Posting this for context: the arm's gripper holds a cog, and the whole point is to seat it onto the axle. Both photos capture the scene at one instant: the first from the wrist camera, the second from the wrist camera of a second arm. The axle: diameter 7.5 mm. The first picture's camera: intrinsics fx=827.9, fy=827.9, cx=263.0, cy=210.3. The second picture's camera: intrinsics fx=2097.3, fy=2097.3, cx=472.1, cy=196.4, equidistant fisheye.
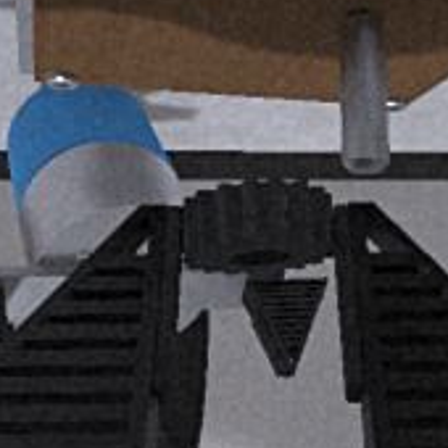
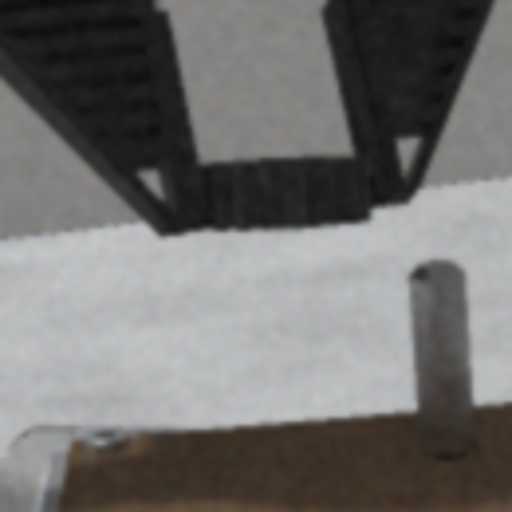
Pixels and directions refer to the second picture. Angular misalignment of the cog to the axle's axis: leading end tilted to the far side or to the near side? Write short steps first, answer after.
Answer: If it were straight, the cog would be seen about 78° from end-on
It's seen about 86° from end-on
Its back end leans 86 - 78 = 8° to the far side, so its leading end points to the near side
=> Near side

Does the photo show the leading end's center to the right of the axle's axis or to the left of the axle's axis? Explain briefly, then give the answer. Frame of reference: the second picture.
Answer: Leading end at (287, 224), axle at (436, 264)
Gap along the axis ≈ 6.1 mm
Pushed straight on, it lands at (291, 271)
Its miss has a component of 145.6 px left
Scale that way ≈ 7.8 px/mm
Offset = 145.6 / 7.8 = 18.7 mm
=> Left
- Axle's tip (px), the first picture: (366, 171)
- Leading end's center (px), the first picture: (256, 202)
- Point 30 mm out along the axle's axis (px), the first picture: (372, 366)
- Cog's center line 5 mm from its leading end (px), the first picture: (258, 235)
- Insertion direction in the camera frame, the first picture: [-0.01, -0.99, 0.16]
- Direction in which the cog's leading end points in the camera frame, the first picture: [-0.07, -0.95, 0.29]
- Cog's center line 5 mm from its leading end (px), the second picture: (285, 185)
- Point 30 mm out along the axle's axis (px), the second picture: (422, 31)
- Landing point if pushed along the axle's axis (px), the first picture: (255, 161)

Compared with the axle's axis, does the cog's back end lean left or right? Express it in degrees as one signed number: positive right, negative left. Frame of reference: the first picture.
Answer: 4

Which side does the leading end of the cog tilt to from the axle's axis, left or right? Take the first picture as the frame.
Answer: Left
